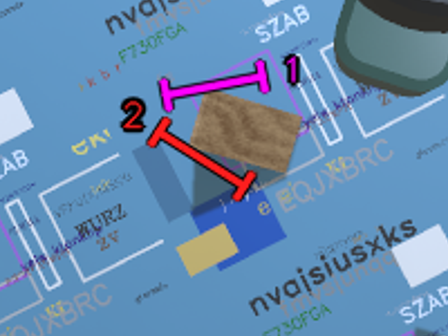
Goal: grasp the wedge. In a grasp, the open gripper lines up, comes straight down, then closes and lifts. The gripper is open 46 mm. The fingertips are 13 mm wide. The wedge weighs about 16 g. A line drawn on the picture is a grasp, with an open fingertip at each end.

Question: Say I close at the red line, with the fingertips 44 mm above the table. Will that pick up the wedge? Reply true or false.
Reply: false
